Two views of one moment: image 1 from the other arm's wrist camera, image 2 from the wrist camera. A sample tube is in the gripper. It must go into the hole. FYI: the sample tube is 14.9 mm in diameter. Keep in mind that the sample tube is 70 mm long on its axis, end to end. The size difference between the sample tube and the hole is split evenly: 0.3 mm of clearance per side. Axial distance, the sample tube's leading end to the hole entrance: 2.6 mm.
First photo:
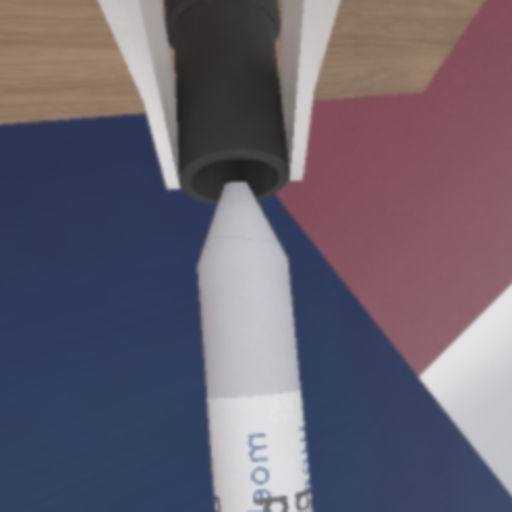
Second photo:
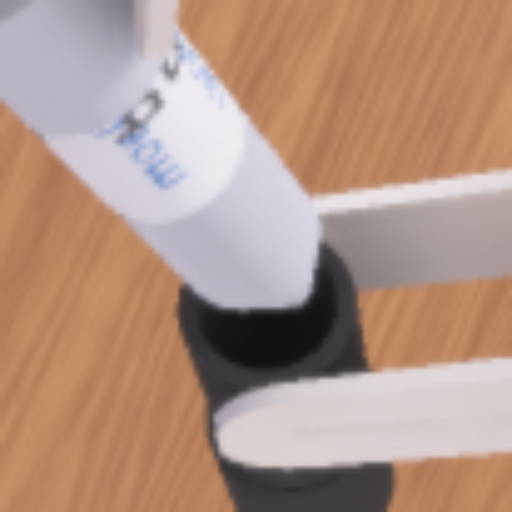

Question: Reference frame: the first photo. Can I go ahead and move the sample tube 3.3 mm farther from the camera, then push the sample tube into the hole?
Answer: No. Swing the sample tube's back end 14 deg closer to the camera, pivoting on its tip. Then make that move, and guide it straight in.
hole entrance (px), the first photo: (235, 180)
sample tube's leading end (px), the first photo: (235, 184)
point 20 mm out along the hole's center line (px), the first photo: (243, 287)
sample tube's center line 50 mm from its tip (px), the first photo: (262, 491)
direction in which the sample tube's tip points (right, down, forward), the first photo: [-0.08, -0.98, 0.18]
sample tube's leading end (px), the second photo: (293, 290)
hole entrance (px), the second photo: (266, 303)
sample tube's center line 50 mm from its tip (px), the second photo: (96, 69)
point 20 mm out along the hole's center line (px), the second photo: (244, 219)
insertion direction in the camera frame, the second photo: [0.22, 0.50, 0.84]
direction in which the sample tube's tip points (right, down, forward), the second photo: [0.45, 0.44, 0.78]
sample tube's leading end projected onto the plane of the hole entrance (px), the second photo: (296, 300)
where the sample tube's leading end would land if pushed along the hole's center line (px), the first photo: (234, 171)
